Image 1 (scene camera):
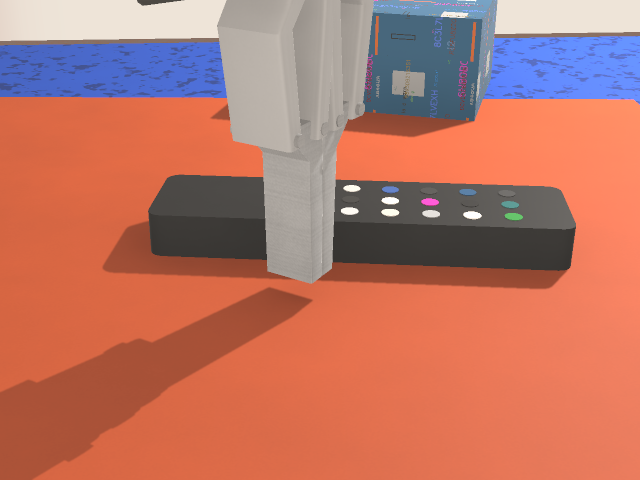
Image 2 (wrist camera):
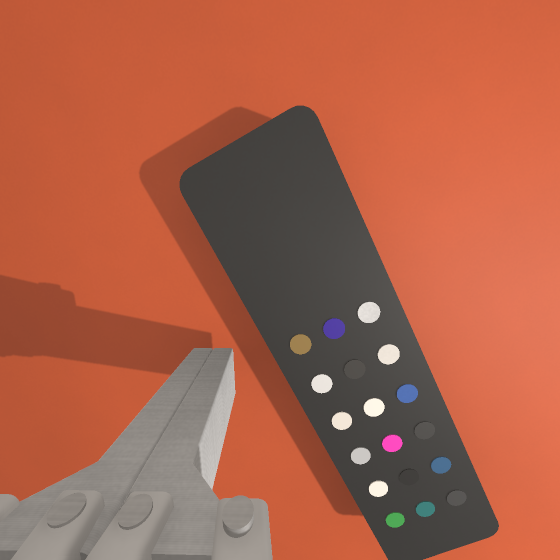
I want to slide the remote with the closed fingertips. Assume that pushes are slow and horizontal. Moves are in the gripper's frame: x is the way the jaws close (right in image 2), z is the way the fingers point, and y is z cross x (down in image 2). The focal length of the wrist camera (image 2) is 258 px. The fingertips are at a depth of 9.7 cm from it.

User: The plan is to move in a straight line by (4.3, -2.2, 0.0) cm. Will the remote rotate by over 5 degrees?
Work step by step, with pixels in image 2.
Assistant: The push goes from (214, 371) to (332, 316).
In image 2, it goes mostly right.
The center of mass is at (352, 364).
The push's line passes above the center of mass.
Pushing right, above the center of mass, turns it clockwise.
Answer: Yes

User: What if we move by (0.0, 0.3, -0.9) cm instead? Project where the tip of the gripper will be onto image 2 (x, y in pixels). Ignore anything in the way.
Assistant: (207, 394)
